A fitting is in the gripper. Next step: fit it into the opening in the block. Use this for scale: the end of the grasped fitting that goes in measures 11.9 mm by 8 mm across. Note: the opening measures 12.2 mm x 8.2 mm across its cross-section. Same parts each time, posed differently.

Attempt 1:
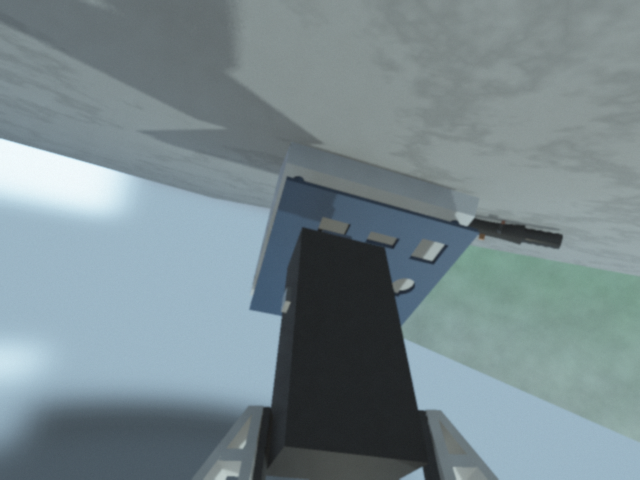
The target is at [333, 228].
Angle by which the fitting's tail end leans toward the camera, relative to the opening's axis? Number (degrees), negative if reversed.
0

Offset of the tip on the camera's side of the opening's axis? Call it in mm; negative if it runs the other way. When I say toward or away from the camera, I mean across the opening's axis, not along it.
0.0

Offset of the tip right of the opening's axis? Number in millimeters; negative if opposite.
0.0

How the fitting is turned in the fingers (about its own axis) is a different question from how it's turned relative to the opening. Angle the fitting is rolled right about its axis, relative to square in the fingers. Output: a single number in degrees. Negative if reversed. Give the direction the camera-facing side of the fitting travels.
18

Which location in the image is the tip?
[334, 239]

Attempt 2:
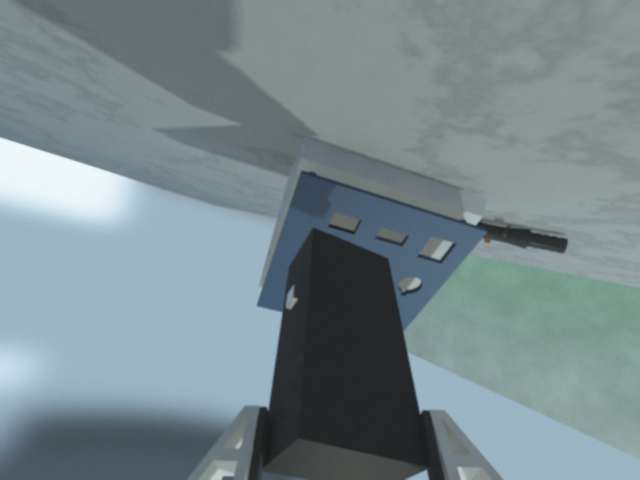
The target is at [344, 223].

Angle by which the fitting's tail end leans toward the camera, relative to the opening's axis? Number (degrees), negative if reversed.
0

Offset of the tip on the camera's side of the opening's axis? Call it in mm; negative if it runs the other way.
-2.6

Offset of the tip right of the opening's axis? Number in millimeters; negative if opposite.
-3.4

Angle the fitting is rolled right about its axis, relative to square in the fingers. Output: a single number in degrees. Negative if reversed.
27

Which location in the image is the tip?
[337, 244]

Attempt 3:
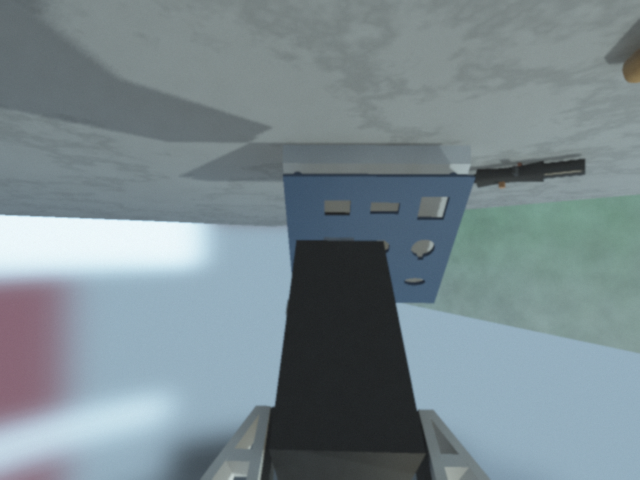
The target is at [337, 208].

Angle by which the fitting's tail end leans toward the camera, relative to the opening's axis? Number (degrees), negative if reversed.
0

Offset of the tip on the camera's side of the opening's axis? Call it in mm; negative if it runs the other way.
0.0

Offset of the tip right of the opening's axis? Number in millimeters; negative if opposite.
0.0

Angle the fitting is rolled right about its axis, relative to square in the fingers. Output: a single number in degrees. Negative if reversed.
0

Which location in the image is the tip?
[338, 244]

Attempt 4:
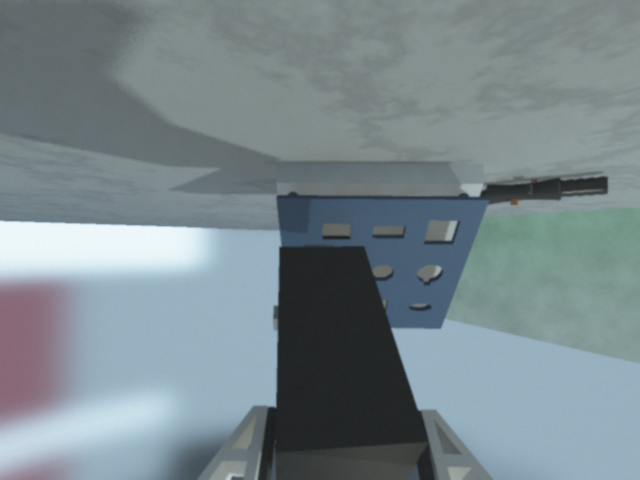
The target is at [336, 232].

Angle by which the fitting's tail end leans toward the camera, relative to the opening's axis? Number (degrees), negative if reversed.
3

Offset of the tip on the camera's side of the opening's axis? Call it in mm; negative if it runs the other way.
-3.1

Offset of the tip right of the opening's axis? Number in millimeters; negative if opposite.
-7.6

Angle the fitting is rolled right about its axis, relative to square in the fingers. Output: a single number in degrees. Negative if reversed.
4

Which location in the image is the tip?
[318, 251]

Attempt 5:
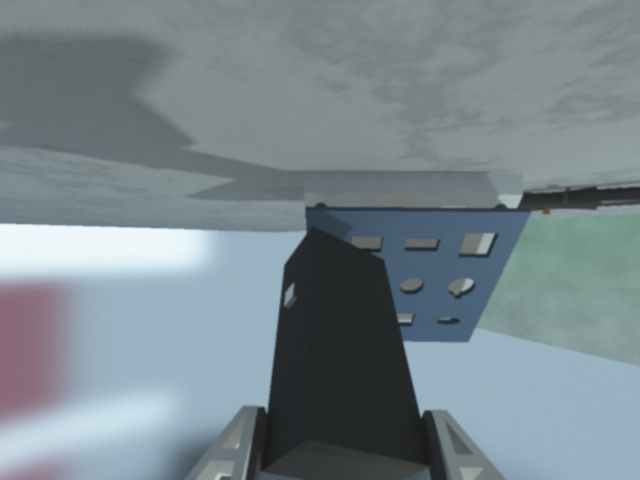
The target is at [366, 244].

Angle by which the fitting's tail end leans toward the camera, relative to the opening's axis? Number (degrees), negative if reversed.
0

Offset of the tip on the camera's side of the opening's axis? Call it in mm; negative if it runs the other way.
1.8

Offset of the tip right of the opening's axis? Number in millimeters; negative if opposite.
-13.6

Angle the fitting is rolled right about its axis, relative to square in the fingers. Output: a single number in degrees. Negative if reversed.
31

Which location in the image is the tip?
[332, 244]

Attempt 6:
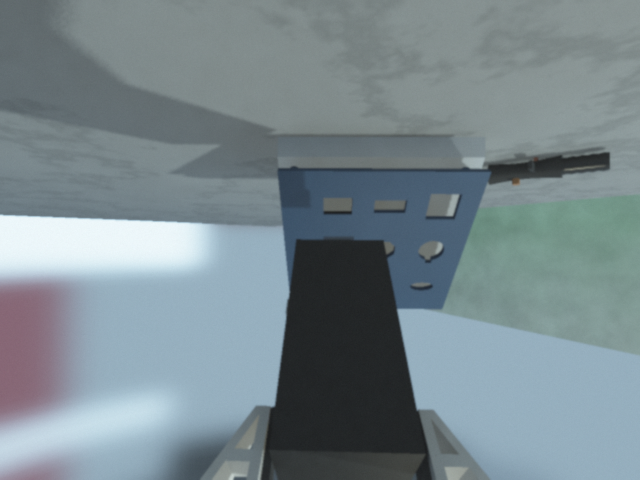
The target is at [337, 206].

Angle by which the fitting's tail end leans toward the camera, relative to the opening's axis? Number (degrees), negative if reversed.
0

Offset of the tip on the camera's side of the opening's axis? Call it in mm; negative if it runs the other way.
-7.9

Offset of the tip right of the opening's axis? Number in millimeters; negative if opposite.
-0.2

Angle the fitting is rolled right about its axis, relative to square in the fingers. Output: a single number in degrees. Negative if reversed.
0

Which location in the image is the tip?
[338, 243]

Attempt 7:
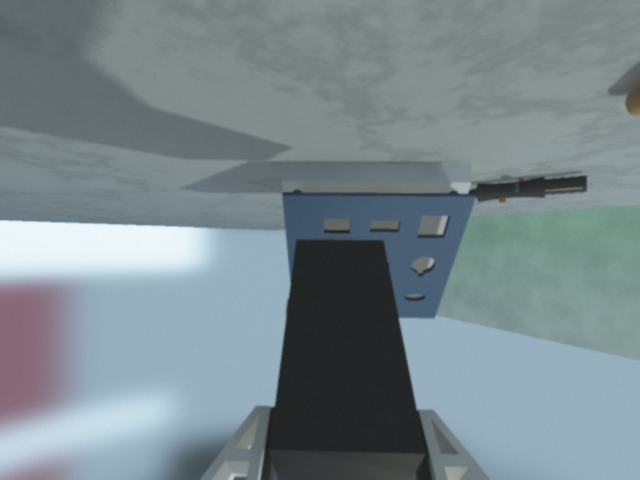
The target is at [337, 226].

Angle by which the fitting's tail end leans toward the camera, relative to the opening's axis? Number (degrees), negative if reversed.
0

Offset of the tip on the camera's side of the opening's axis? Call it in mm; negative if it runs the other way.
6.2

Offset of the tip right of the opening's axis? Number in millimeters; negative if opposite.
0.3

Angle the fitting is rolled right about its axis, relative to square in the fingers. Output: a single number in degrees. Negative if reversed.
0

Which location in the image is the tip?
[338, 243]

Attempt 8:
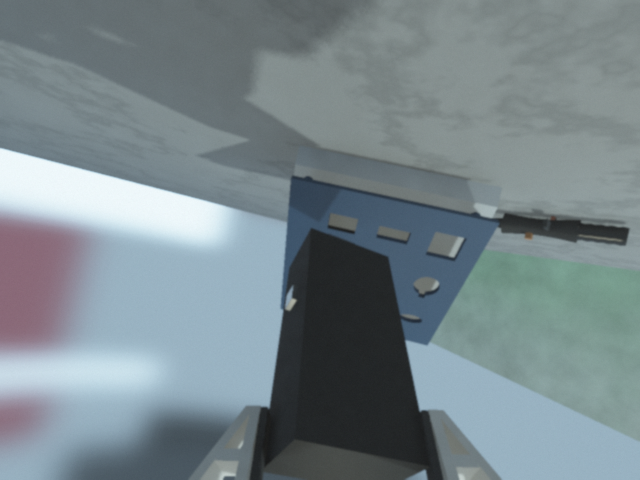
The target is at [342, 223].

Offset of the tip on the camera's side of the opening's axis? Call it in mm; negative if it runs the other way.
-1.7

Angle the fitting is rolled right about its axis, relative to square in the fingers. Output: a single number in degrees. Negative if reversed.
25

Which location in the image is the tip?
[337, 244]
